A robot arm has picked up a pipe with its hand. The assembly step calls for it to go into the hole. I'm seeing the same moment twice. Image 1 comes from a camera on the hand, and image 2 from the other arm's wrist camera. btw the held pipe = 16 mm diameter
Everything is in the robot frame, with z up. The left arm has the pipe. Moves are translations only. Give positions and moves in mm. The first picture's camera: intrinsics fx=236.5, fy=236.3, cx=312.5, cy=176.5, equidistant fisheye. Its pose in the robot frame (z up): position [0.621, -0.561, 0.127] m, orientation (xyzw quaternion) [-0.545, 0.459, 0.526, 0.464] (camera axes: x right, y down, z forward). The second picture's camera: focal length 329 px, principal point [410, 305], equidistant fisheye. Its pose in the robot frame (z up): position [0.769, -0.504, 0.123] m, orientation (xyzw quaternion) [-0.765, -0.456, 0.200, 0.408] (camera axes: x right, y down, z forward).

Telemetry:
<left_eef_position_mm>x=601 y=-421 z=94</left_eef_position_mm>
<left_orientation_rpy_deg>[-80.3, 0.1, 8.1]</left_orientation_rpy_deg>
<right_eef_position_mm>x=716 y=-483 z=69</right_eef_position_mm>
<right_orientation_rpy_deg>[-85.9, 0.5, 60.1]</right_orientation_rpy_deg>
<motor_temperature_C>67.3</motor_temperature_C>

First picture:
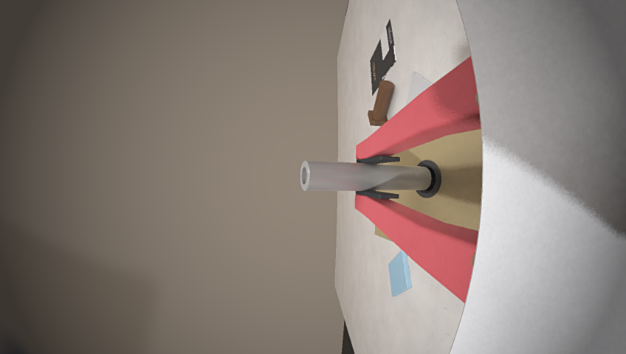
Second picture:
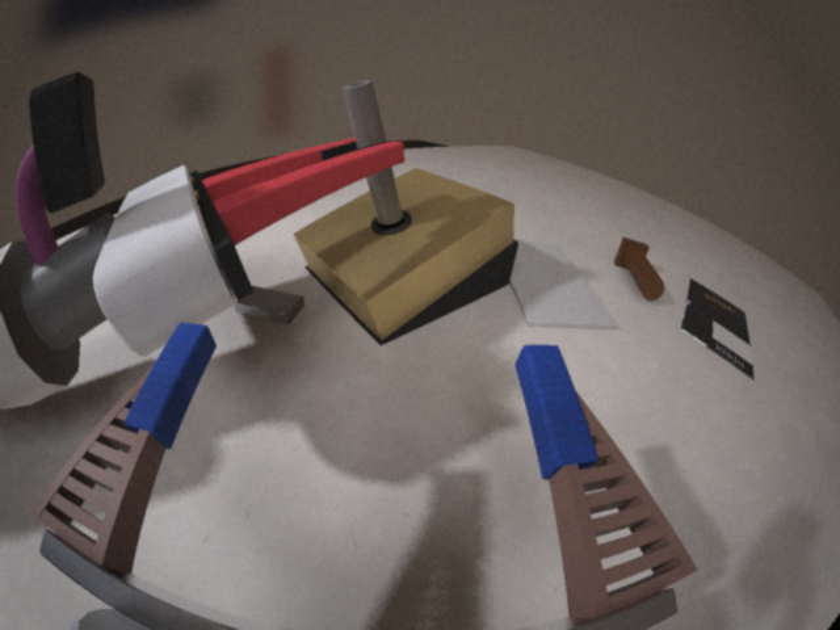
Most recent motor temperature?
67.3 C
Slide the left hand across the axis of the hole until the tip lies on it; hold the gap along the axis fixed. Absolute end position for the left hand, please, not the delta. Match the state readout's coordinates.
x=601 y=-421 z=94
